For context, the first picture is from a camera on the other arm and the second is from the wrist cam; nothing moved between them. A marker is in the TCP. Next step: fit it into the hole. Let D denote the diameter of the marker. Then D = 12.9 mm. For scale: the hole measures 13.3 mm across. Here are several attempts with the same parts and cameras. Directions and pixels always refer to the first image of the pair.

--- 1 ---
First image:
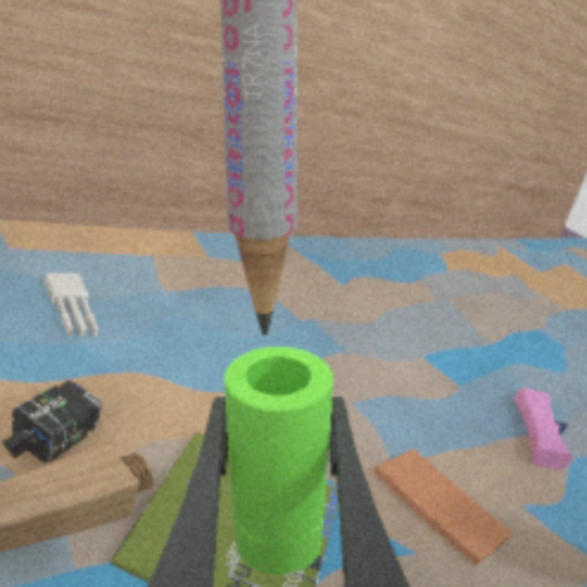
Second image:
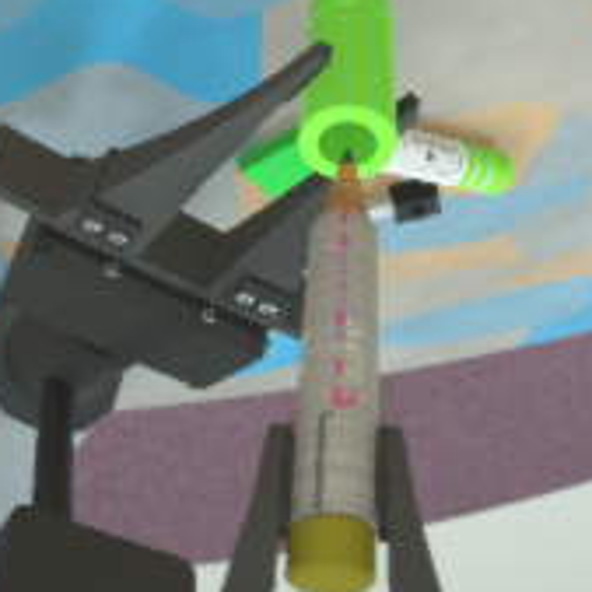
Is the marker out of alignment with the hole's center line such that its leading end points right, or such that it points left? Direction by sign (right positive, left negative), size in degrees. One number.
+1
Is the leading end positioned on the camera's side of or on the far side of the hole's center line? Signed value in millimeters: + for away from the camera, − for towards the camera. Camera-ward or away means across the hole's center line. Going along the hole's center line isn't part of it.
+4
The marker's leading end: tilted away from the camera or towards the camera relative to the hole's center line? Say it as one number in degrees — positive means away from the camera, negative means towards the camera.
+1
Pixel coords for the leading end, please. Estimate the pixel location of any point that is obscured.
[264, 333]
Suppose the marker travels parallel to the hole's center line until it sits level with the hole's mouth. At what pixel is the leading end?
[265, 363]

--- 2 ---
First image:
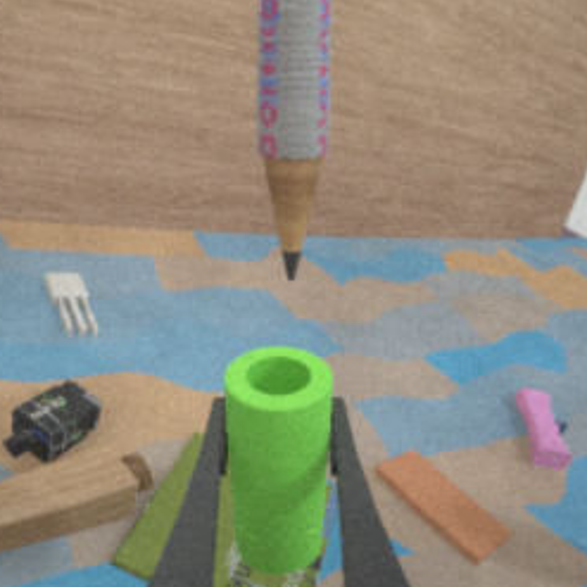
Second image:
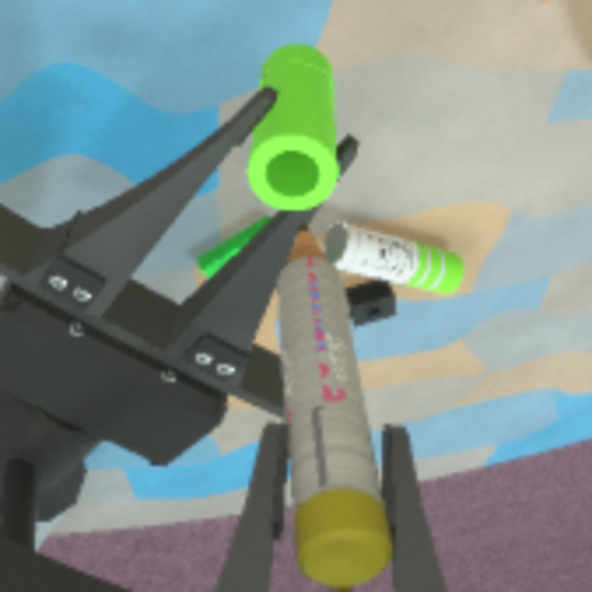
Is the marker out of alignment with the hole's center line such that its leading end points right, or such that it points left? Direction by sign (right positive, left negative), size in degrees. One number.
0
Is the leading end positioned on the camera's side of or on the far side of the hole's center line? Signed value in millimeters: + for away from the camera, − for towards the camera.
+1
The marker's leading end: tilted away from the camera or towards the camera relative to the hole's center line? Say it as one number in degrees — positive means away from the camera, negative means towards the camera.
-6
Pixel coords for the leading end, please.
[291, 279]
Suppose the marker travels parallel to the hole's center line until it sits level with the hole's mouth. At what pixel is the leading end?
[290, 371]

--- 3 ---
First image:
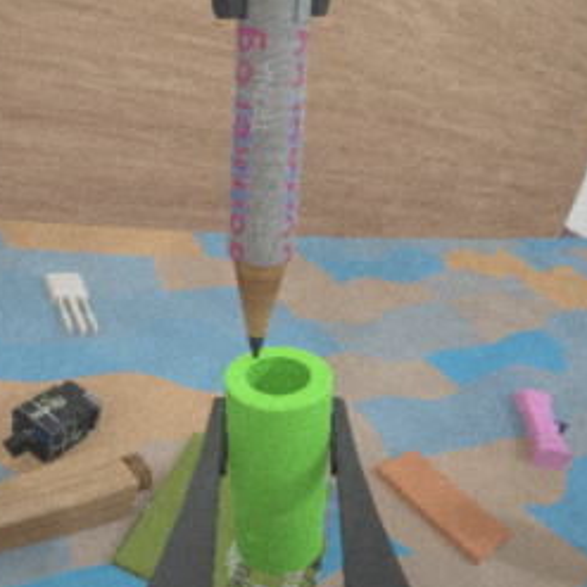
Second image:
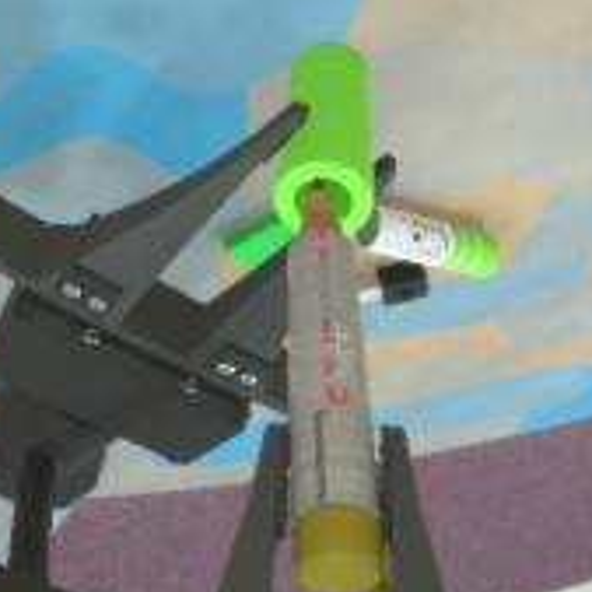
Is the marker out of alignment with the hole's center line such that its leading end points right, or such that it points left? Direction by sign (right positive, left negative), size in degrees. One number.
-3
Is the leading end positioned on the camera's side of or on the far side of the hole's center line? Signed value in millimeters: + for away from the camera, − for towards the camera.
+5
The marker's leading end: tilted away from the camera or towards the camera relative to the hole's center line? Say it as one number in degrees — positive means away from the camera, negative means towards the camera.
-2
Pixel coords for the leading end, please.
[255, 357]
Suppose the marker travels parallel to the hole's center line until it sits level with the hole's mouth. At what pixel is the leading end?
[255, 360]

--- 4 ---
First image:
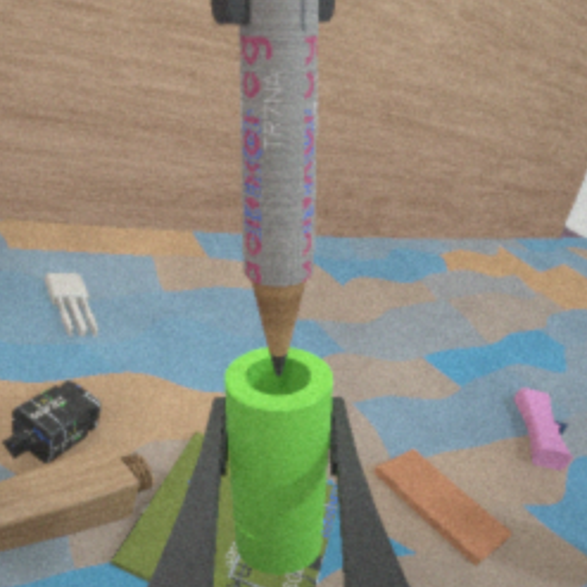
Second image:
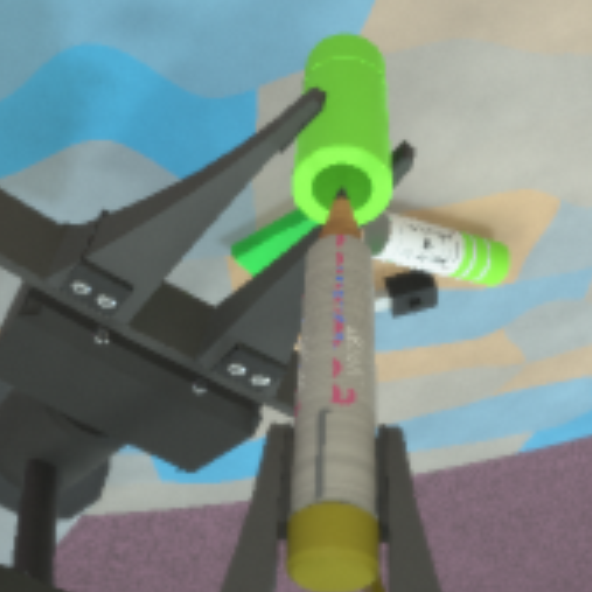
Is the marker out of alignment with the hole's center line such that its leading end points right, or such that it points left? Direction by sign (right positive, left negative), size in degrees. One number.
0
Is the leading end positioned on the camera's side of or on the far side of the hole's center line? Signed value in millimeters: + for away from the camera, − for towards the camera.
0
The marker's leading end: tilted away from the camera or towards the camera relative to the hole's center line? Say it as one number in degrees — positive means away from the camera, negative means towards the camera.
0
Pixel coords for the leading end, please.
[278, 374]
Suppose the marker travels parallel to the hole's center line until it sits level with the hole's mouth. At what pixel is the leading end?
[278, 375]

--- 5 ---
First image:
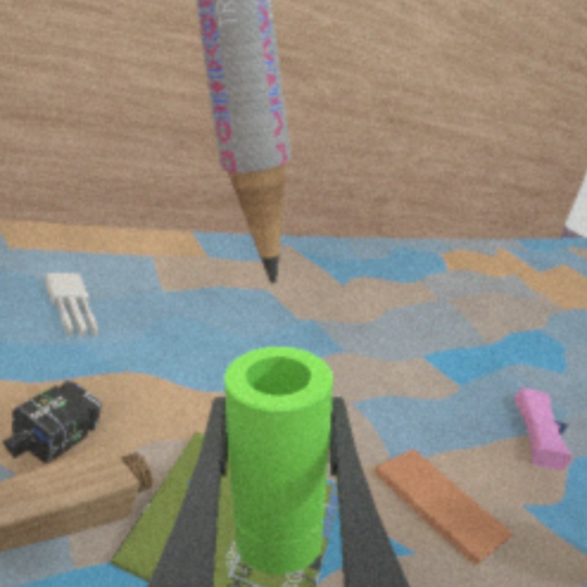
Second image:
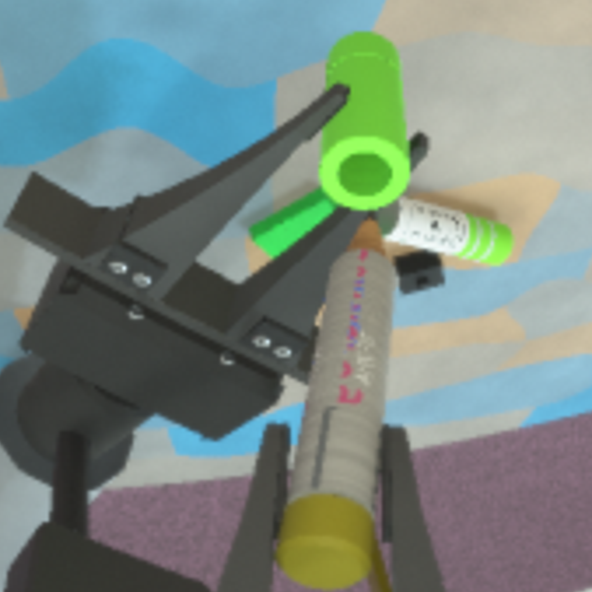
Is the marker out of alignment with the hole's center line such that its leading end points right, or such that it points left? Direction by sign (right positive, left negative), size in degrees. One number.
+7
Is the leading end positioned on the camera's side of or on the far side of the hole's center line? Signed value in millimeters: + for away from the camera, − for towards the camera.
+4
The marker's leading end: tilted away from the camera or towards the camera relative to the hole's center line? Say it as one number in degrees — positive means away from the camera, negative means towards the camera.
-2
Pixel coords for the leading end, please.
[273, 282]
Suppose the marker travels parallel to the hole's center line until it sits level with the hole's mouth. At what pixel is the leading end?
[273, 364]

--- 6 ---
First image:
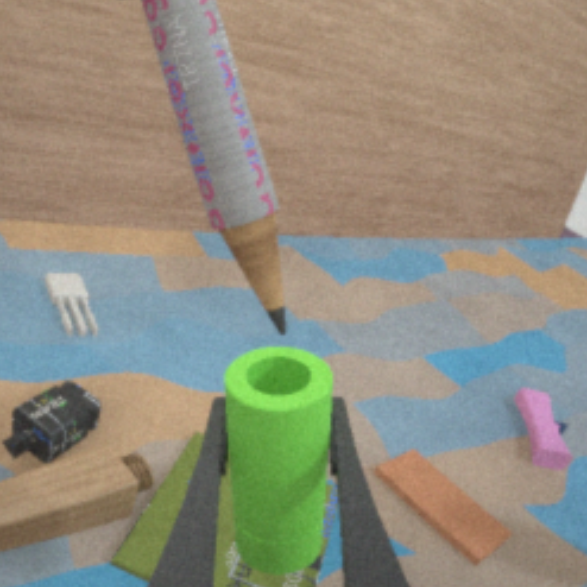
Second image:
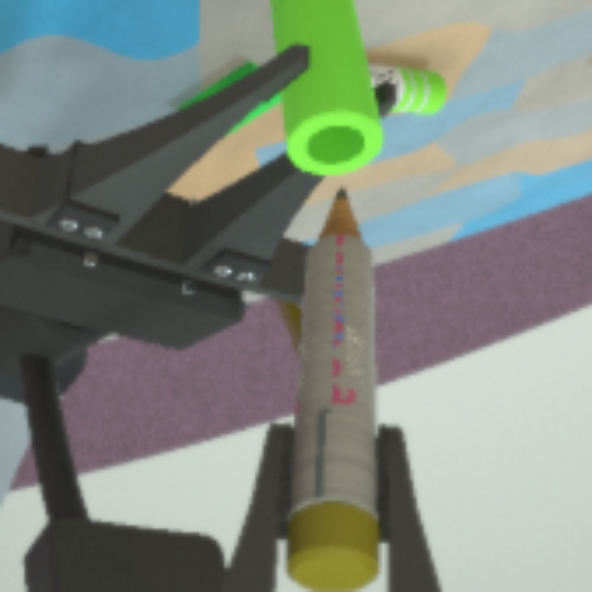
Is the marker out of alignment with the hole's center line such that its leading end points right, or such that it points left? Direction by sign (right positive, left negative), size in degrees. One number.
+17
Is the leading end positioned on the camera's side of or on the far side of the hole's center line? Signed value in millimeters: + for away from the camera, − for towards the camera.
-1
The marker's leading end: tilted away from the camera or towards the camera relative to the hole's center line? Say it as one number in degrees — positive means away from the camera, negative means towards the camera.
-9
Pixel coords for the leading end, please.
[283, 333]
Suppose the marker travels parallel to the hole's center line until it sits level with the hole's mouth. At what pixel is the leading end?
[283, 379]
